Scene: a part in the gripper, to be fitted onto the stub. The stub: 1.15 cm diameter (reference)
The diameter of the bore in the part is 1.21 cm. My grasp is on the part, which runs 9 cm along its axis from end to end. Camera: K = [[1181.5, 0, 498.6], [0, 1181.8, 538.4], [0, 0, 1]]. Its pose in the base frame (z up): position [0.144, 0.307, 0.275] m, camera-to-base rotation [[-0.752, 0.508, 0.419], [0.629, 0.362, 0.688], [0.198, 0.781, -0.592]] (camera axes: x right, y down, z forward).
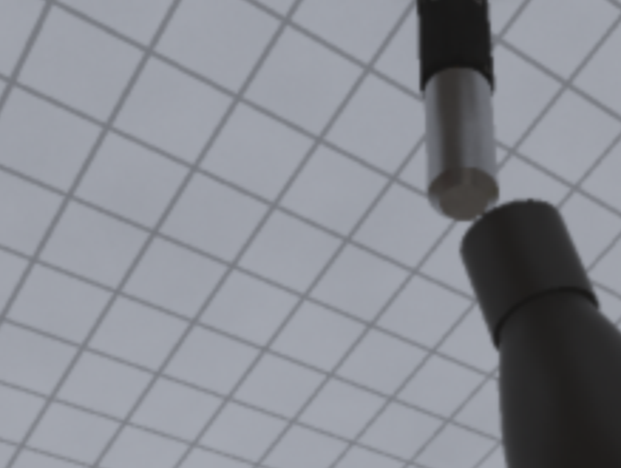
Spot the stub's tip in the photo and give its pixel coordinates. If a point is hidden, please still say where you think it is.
[463, 203]

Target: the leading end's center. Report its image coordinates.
[511, 237]

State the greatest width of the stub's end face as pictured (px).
48

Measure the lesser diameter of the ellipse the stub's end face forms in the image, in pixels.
36

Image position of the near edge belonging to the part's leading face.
[510, 199]

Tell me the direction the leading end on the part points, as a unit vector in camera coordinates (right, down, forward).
[-0.30, -0.86, 0.42]

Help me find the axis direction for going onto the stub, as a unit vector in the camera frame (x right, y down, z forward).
[-0.06, -0.86, 0.50]

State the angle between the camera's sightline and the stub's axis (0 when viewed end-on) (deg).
44

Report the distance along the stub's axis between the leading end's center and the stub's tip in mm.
12 mm

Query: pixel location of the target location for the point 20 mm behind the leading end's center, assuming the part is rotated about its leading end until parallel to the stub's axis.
[519, 341]

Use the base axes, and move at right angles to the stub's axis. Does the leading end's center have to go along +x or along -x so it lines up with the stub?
+x

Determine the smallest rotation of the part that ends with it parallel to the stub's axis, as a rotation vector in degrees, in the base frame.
[12, 9, -2]

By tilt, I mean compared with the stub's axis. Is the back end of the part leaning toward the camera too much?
No

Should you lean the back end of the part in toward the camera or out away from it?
toward

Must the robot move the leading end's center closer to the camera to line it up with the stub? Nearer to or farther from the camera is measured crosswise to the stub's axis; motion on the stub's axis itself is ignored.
No

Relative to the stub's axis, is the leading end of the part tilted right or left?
Left

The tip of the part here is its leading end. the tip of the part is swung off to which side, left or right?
left

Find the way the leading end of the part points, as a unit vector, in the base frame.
[-0.03, -0.21, -0.98]
